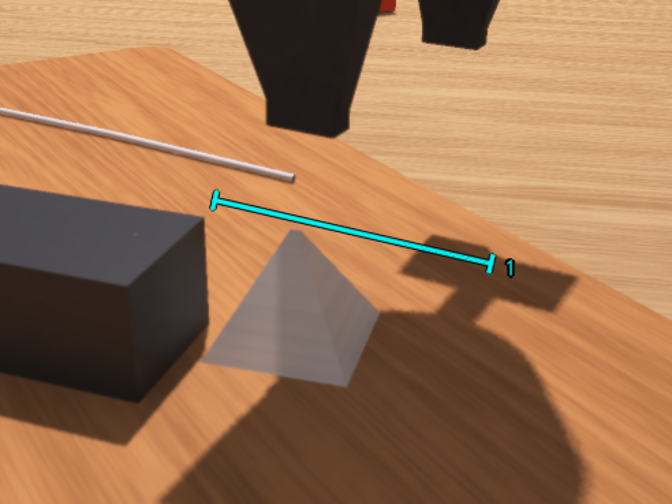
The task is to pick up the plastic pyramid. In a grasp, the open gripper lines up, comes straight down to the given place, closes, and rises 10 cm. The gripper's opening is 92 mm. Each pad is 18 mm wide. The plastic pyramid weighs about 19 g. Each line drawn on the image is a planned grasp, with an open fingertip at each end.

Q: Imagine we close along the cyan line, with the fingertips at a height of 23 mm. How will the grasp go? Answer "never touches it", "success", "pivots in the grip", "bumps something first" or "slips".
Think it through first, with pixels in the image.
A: Open fingertips: (214, 200) and (490, 263)
Way in: clear.
Between the pads: nothing. They close 11 mm to the side of it.
Answer: never touches it
